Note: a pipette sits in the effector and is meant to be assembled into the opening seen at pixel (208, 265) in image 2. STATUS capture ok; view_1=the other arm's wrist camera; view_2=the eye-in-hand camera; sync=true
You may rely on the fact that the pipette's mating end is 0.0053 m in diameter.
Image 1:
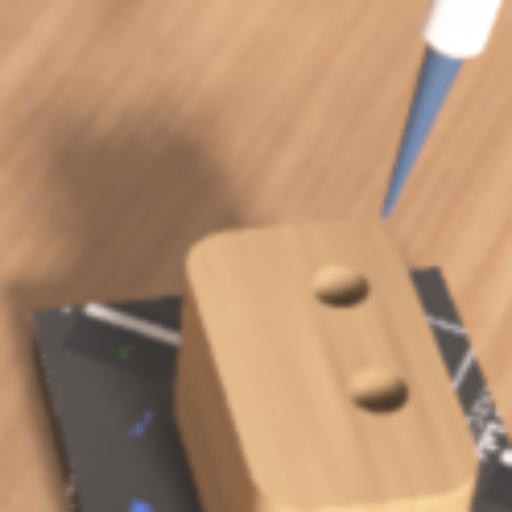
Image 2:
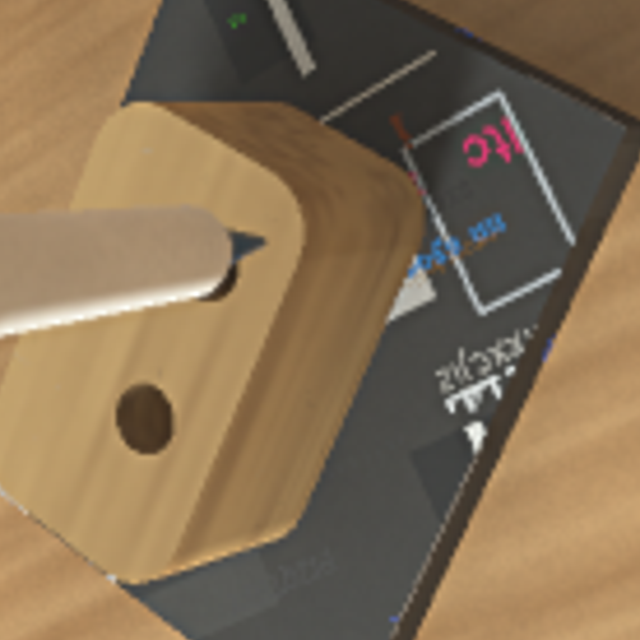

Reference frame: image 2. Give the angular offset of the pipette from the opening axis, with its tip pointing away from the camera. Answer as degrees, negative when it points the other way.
18.0
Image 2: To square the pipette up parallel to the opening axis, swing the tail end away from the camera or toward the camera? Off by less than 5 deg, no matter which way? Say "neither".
Away
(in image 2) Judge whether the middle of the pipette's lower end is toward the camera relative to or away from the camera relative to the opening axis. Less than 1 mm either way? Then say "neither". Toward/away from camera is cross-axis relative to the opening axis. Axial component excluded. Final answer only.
Toward
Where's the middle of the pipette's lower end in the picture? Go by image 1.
[384, 217]
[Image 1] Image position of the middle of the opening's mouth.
[339, 287]
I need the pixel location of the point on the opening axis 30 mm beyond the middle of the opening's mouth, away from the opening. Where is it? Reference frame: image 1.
[366, 103]
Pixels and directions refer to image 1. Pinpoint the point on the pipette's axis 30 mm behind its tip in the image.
[461, 8]
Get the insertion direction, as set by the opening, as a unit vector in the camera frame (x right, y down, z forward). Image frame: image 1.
[-0.06, 0.64, 0.77]
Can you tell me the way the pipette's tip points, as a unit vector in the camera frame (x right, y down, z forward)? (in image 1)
[-0.27, 0.77, 0.58]
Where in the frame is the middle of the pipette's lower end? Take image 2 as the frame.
[261, 241]
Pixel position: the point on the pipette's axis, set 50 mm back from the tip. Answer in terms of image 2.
[97, 262]
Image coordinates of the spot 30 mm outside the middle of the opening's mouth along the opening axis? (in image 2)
[28, 287]
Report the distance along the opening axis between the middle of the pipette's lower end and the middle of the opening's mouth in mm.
5 mm
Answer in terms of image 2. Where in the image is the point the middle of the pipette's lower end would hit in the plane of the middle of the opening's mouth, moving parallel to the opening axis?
[286, 239]
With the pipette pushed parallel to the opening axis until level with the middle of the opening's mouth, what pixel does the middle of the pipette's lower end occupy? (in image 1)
[379, 243]
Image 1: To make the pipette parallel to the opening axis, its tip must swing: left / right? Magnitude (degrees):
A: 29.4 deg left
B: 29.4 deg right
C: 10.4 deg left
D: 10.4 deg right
D
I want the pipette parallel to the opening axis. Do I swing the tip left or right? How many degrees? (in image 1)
Right, 10.4 deg
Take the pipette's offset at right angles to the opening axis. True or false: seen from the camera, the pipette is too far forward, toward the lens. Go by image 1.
False
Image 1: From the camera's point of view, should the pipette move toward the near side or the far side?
Toward the near side.
